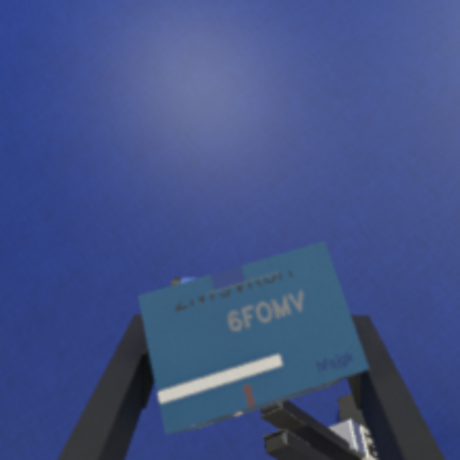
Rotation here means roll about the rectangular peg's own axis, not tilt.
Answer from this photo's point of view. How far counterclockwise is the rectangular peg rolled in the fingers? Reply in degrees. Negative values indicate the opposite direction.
16
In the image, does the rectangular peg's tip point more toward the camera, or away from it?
Away
